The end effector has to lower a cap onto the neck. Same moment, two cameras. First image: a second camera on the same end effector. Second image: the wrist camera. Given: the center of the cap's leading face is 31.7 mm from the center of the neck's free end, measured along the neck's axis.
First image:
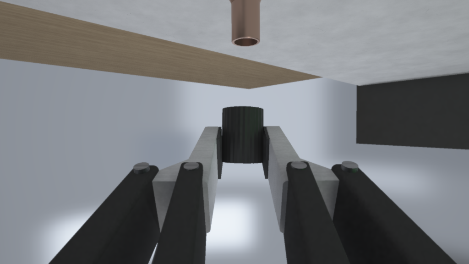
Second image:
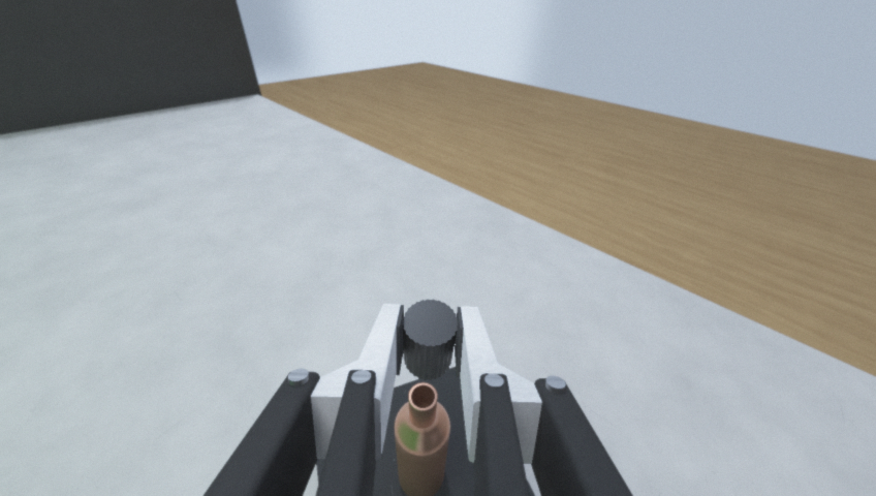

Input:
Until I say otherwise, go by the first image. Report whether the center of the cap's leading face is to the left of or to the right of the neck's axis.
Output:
Left

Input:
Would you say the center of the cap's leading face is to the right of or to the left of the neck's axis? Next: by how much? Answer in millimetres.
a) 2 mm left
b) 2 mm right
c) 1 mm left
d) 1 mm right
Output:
a

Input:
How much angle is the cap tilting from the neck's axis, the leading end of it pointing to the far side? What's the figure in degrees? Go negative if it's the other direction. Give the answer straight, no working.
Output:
5

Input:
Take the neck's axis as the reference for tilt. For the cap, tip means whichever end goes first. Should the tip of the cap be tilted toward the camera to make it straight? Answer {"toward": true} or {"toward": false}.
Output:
{"toward": true}
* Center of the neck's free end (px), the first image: (245, 42)
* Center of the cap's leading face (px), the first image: (242, 109)
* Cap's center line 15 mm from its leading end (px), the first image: (242, 140)
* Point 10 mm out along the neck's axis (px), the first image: (246, 63)
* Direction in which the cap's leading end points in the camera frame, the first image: [0.02, -1.00, 0.06]
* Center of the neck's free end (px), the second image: (423, 396)
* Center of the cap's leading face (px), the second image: (427, 356)
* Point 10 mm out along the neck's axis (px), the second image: (423, 384)
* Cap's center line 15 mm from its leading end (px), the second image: (429, 336)
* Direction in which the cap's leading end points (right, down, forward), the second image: [-0.06, 0.73, 0.68]
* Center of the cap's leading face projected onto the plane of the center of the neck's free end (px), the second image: (426, 396)
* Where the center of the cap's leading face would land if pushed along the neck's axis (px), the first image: (242, 42)

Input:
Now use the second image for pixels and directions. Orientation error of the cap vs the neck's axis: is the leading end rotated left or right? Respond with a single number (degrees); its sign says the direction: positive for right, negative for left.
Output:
-1

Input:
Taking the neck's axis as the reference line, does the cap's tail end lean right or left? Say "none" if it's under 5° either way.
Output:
none

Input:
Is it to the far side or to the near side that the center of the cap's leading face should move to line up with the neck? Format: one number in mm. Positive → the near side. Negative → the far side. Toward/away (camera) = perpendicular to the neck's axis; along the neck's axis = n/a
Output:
0
